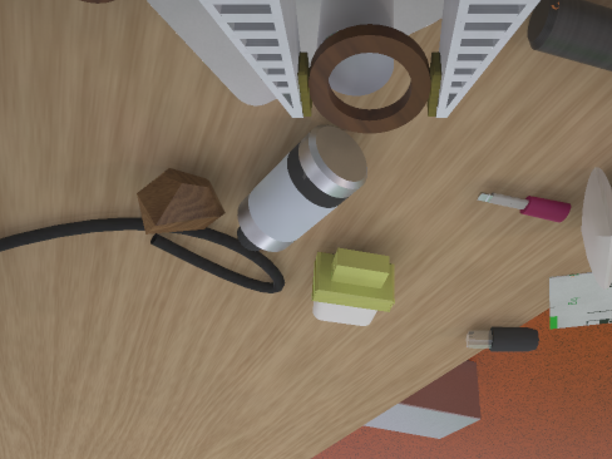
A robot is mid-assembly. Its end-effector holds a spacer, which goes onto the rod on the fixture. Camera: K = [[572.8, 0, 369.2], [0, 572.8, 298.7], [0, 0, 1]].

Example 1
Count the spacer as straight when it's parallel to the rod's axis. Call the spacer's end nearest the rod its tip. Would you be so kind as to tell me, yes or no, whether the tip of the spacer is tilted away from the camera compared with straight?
No
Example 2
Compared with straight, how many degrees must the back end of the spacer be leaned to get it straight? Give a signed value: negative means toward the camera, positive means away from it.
-2°
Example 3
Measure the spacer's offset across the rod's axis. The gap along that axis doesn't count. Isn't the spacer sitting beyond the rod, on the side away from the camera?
Yes
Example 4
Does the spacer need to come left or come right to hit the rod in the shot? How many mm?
Left, 4.0 mm
